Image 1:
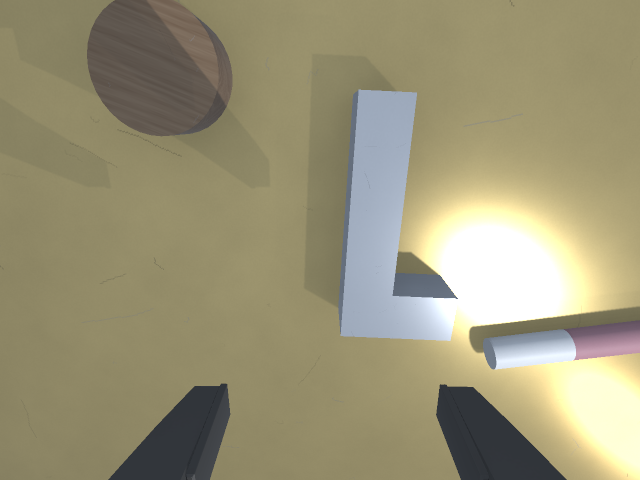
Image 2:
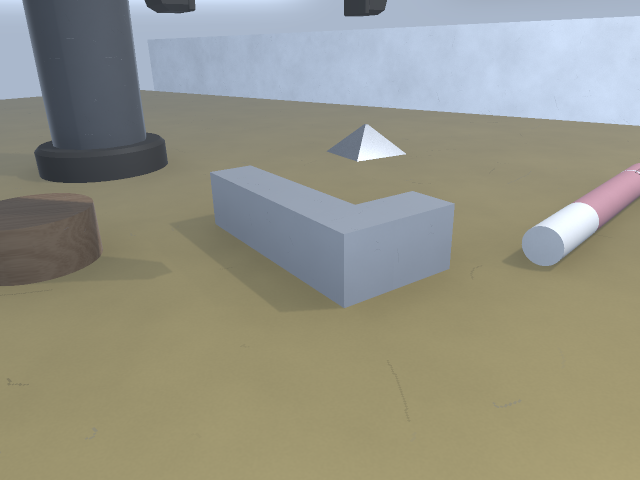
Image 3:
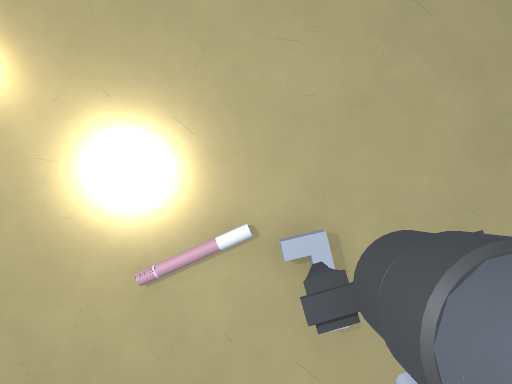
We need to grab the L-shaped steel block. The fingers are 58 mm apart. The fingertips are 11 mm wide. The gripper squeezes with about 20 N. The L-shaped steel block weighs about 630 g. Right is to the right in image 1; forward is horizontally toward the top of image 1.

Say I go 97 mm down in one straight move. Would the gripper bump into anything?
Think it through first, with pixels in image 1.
Path of the gripper's tip: [333, 398] to [328, 265]
Height above the table: 91 mm to -6 mm
After 66 mm, a finger hits the L-shaped steel block at [394, 295].
Answer: Yes
